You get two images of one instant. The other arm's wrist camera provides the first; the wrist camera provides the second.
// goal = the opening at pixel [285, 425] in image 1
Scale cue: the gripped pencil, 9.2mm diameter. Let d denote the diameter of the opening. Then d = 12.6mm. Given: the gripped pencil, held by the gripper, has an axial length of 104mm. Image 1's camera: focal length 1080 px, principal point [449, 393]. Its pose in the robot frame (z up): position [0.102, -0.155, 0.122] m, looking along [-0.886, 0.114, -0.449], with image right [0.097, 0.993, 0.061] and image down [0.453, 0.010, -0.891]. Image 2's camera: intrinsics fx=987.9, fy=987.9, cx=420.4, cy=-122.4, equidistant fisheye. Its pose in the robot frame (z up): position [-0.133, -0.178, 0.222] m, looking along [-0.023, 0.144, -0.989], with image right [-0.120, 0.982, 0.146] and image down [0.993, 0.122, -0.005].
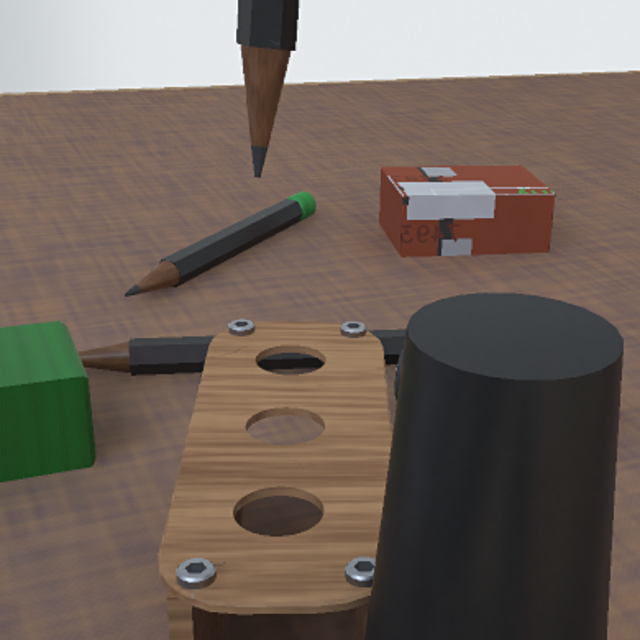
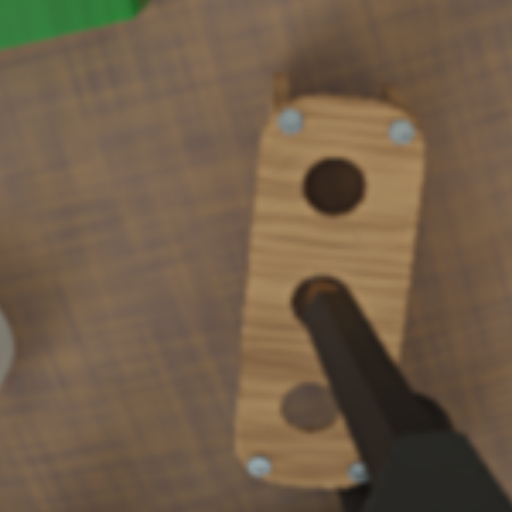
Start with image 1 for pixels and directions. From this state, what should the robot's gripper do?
Swing the gripped pencil's back end 5° to the left and 7° nearer to the camera, pivoting on its leading end. Move the gripped pencil 3.9 mm to the right and 19.9 mm nearer to the camera. Then guide it straight in.
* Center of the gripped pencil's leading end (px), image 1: [257, 177]
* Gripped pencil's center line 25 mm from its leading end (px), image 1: [268, 14]
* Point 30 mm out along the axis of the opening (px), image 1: [284, 247]
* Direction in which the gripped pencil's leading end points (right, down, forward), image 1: [-0.12, 0.94, 0.32]
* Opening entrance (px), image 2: [321, 303]
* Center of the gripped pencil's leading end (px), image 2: [314, 279]
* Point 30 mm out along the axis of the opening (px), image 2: [331, 372]
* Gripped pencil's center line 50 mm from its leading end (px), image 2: [373, 395]
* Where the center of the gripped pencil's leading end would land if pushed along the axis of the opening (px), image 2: [306, 210]
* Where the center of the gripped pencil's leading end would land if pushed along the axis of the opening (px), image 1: [261, 371]

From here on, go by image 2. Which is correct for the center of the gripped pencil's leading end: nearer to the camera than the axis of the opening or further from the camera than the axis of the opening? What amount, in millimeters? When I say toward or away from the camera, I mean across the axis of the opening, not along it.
Nearer, 20.2 mm

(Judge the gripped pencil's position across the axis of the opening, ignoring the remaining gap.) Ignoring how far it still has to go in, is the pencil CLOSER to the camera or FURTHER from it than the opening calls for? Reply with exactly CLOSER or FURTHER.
CLOSER
